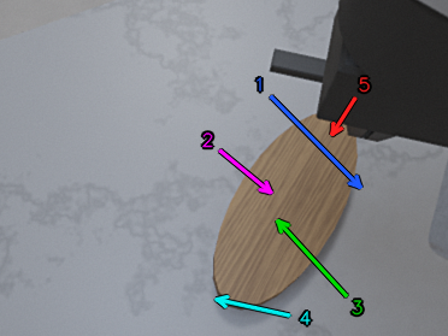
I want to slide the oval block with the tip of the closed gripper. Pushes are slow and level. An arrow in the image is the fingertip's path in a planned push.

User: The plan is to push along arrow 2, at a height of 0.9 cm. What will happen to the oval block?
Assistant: It slides along with almost no turn.
